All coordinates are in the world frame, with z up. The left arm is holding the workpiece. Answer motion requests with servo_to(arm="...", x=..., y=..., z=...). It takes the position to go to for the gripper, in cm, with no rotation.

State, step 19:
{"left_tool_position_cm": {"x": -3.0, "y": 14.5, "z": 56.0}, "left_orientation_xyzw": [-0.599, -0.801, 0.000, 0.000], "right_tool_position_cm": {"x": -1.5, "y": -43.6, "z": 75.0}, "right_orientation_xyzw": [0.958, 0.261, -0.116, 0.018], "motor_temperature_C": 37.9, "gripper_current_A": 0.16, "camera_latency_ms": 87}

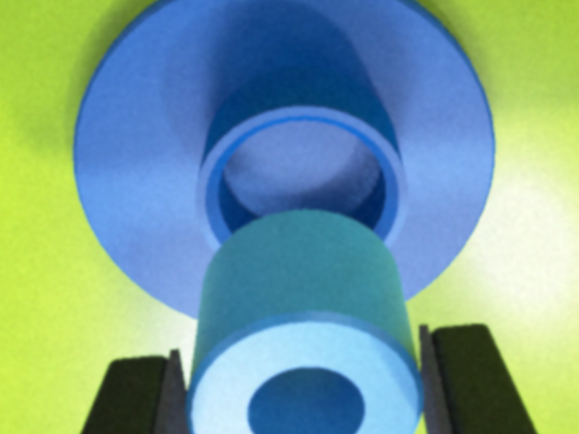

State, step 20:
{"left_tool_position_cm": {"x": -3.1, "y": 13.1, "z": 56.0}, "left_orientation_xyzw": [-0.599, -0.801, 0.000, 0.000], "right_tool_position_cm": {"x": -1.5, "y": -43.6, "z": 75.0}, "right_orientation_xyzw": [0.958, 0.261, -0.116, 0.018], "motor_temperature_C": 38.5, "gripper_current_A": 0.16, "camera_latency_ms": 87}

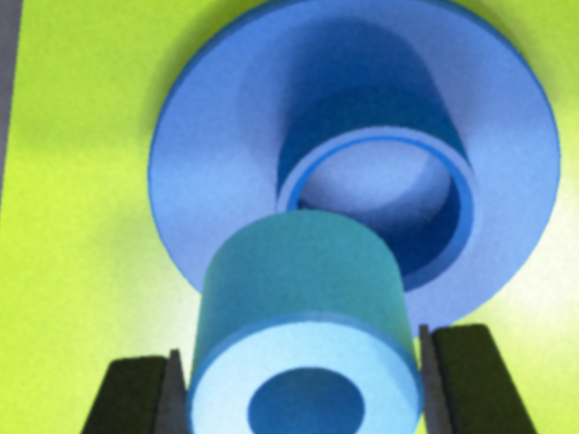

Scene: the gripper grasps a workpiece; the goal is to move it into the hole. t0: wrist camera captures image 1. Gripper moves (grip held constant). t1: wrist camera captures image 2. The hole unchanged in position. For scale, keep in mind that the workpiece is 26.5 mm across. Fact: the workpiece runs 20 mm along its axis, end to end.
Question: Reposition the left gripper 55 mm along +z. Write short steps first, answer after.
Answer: Now at {"x": -3.1, "y": 13.1, "z": 56.0}
Move by {"x": 0.0, "y": 0.0, "z": 5.5}
x: -3.1 + 0.0 = -3.1
y: 13.1 + 0.0 = 13.1
z: 56.0 + 5.5 = 61.5
So: servo_to(arm="left", x=-3.1, y=13.1, z=61.5)
